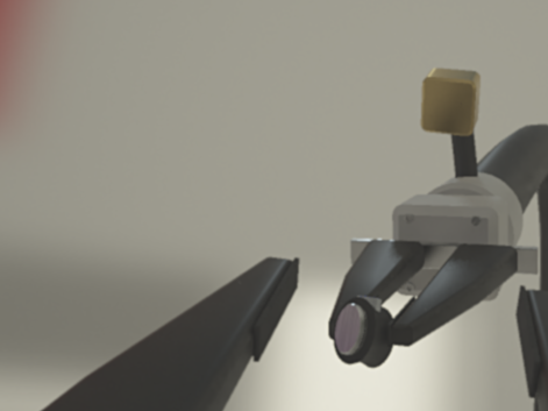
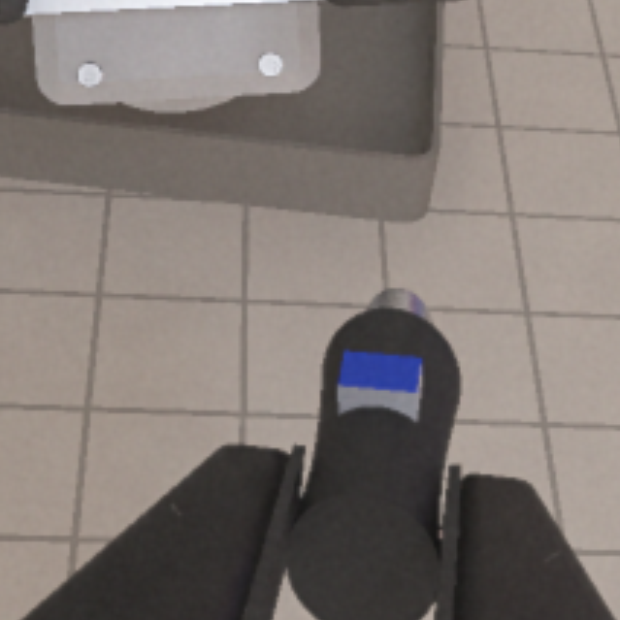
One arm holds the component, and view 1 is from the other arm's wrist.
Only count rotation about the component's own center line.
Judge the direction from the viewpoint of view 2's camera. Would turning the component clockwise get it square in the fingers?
yes
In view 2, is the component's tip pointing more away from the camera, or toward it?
away
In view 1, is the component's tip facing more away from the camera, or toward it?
toward
